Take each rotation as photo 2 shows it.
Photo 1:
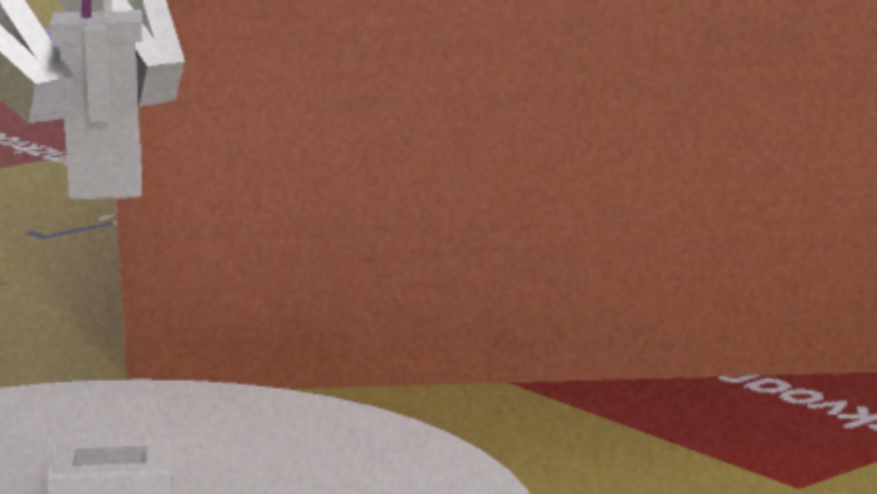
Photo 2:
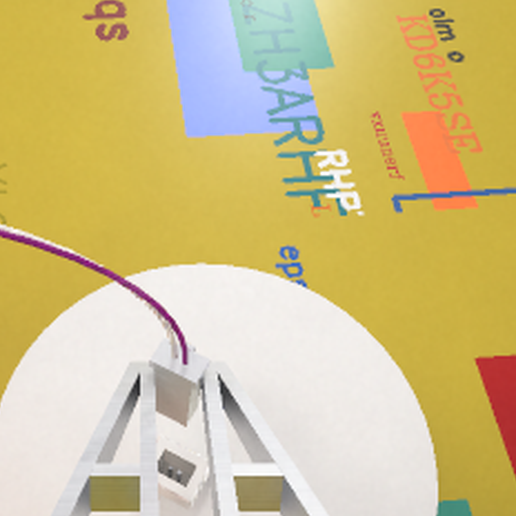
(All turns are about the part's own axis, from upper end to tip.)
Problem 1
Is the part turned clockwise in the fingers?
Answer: yes
